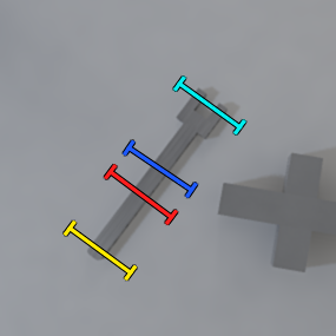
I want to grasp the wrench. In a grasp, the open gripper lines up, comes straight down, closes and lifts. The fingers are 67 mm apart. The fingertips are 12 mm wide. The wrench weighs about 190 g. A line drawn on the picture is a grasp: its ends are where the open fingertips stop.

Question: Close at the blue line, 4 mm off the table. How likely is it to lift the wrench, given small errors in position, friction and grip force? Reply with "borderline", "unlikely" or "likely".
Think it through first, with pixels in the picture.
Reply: Open fingertips: (128, 147) and (191, 190)
Way in: clear.
The fingers overlap it by 4 mm from their tips.
Width at the pads: 14 mm
Once gripped, the pads press on it head-on.
Weight: about 190 g
Center of mass: (160, 169), 1 mm horizontally from the middle of where it's gripped
The pads can hold that.
Answer: likely
